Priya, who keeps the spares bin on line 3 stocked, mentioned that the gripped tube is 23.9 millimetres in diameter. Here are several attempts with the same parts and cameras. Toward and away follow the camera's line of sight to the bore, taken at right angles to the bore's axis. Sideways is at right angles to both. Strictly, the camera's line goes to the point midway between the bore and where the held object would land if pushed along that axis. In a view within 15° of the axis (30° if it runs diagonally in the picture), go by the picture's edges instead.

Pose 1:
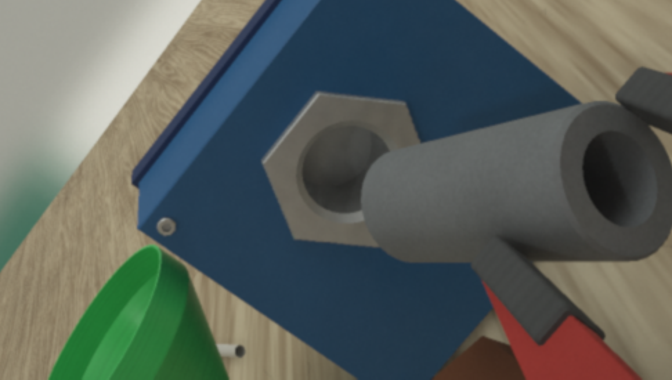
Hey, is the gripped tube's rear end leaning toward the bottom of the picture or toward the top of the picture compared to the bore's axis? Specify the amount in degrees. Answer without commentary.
Up, 25°
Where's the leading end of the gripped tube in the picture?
[410, 204]
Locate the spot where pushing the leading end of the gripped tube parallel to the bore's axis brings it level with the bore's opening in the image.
[365, 152]
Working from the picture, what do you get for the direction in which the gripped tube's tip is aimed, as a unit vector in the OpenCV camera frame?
[-0.33, 0.26, 0.91]
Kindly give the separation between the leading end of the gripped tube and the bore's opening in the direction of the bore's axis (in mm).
34.4 mm

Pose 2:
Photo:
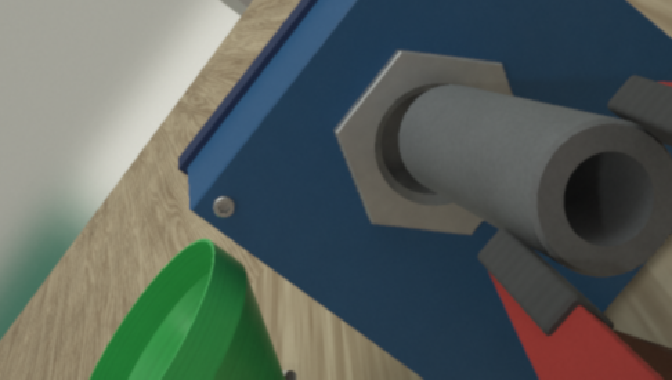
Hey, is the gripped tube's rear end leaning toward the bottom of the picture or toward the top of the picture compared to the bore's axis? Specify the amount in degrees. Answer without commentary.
Up, 4°
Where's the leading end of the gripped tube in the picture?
[451, 138]
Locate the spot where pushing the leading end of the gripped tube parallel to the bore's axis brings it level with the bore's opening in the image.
[445, 134]
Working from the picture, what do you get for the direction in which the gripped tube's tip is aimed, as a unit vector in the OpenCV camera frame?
[-0.10, -0.05, 0.99]
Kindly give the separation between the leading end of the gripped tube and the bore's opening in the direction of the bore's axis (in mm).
3.5 mm

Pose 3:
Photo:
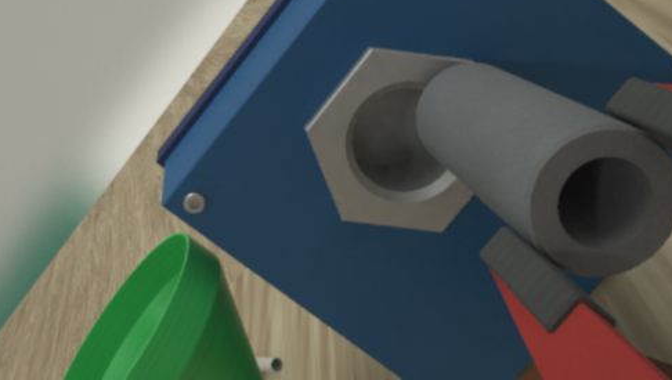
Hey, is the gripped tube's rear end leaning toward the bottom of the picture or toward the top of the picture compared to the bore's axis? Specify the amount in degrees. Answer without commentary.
0°
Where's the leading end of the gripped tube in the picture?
[470, 116]
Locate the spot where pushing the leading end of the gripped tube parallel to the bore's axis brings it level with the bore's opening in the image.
[465, 113]
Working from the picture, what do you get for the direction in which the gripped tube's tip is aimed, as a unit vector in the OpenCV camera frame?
[-0.02, -0.15, 0.99]
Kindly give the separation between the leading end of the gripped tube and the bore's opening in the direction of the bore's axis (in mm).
2.6 mm

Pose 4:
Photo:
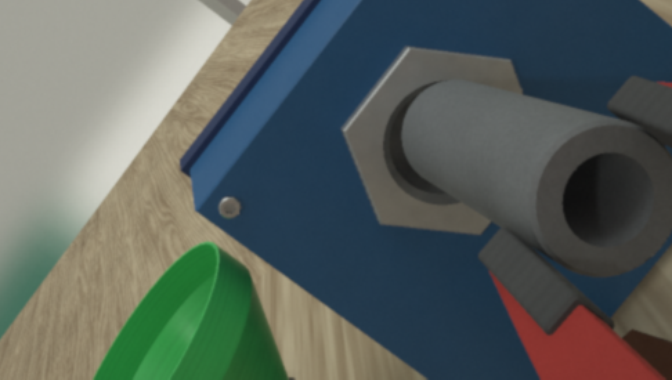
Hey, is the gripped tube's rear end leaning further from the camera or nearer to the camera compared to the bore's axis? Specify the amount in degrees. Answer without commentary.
Further, 1°
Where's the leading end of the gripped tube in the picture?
[454, 133]
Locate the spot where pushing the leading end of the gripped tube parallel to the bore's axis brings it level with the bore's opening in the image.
[453, 132]
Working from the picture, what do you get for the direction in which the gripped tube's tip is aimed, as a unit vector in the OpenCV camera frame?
[-0.09, -0.07, 0.99]
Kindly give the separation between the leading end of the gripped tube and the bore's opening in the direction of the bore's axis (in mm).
0.8 mm

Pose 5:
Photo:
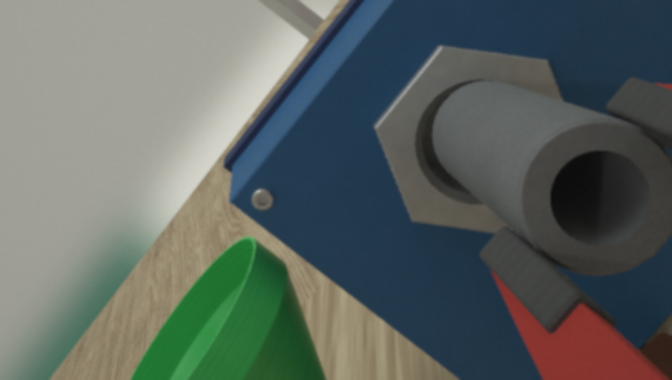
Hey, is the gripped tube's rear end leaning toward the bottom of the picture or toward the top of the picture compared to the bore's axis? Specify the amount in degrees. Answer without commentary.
Up, 2°
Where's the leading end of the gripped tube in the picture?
[487, 134]
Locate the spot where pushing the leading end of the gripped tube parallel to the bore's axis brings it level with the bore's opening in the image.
[486, 133]
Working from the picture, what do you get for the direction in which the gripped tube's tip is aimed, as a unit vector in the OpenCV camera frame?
[0.07, -0.06, 1.00]
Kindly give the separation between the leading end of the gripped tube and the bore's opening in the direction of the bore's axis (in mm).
1.0 mm

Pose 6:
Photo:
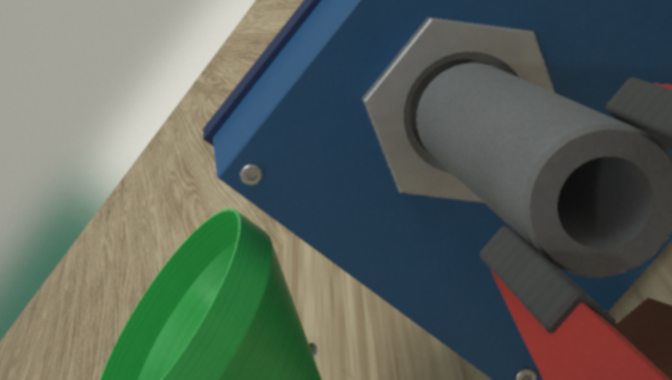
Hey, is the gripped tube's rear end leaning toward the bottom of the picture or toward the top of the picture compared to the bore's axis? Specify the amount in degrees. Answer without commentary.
0°
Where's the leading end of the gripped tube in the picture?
[470, 116]
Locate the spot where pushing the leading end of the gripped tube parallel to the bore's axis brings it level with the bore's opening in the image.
[466, 113]
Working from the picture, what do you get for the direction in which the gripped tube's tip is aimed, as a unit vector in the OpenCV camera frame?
[-0.02, -0.15, 0.99]
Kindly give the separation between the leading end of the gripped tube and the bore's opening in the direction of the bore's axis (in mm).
2.5 mm

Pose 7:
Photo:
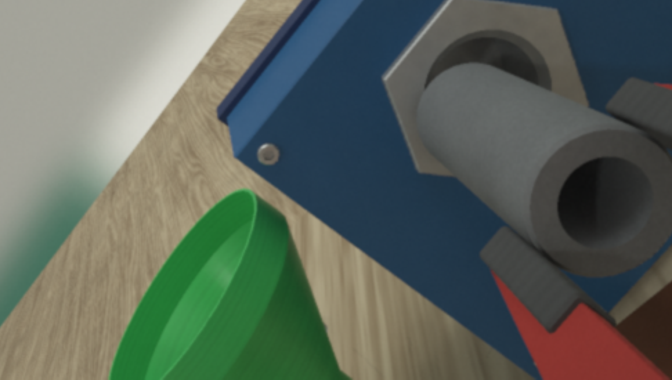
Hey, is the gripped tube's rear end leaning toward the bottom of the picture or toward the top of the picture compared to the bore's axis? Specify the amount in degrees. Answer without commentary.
Up, 1°
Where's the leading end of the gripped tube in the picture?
[470, 116]
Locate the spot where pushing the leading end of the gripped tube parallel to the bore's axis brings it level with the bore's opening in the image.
[469, 115]
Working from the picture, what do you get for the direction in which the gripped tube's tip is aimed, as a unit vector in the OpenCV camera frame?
[-0.02, -0.15, 0.99]
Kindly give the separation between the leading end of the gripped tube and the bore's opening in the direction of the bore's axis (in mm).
0.7 mm

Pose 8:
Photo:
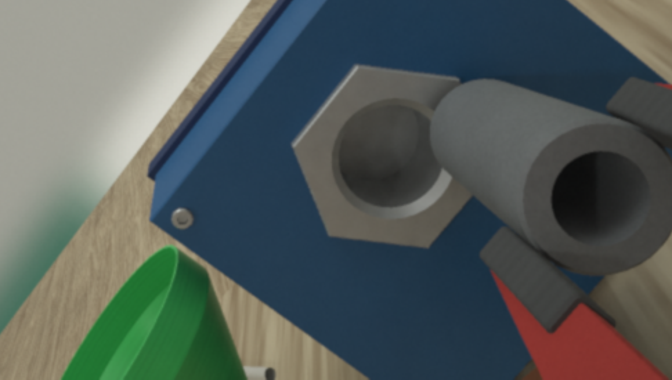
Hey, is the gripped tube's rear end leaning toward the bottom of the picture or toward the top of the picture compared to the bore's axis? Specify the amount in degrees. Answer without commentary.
Up, 5°
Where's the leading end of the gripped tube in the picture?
[485, 133]
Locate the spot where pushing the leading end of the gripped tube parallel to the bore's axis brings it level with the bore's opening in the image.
[478, 128]
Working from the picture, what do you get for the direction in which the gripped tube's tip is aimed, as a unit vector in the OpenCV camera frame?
[0.06, -0.07, 1.00]
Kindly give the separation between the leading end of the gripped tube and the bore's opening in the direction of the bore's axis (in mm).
3.8 mm
